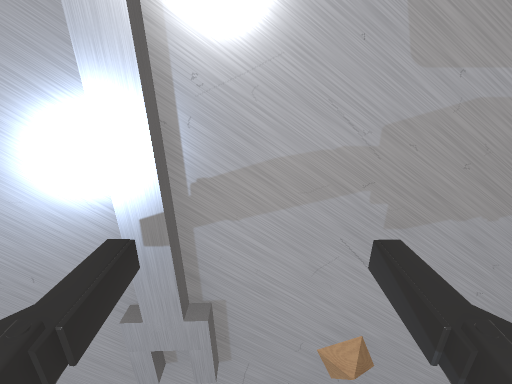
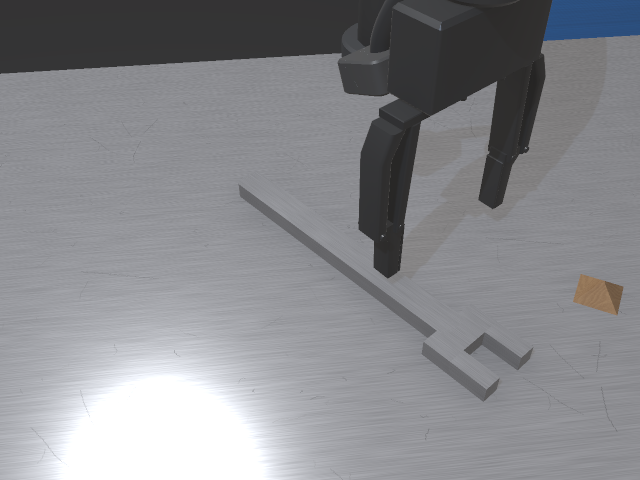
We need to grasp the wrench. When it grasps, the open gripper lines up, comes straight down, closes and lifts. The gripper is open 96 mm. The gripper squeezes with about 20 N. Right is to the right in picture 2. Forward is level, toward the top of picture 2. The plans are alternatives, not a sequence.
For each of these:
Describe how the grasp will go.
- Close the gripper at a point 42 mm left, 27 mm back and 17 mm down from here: It's held firmly, and lifts cleanly.
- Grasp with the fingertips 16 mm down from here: A finger hits the wrench on the way in.
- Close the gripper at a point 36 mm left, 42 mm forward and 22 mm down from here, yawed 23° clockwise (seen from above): A finger hits the wrench on the way in.
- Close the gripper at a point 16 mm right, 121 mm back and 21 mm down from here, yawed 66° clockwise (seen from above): It slips out as the fingers close.
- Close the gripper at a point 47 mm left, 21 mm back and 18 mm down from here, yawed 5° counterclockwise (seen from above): It's held firmly, and lifts cleanly.
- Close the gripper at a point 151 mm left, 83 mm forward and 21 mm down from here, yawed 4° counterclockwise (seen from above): It slips out as the fingers close.
